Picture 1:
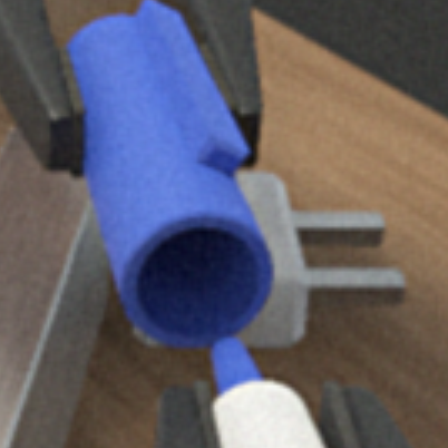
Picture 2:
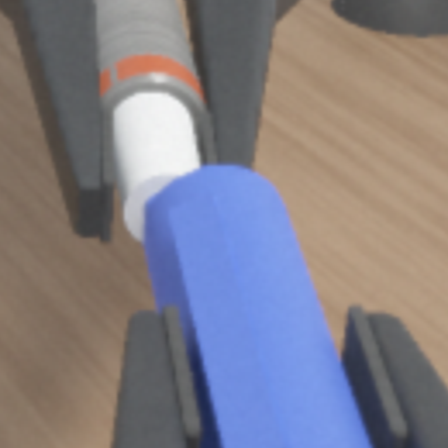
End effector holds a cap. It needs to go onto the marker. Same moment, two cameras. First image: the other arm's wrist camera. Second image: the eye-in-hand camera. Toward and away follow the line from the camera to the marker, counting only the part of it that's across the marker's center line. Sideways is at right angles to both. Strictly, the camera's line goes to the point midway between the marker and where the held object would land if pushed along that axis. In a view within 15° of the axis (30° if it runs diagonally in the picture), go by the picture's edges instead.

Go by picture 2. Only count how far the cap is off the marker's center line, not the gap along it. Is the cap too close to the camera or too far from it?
Too close
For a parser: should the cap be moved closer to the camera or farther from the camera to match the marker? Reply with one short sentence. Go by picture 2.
It should be moved farther from the camera.
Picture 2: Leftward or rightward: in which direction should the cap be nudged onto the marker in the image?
Leftward
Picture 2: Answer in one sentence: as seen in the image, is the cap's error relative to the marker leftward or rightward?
Its error is rightward.
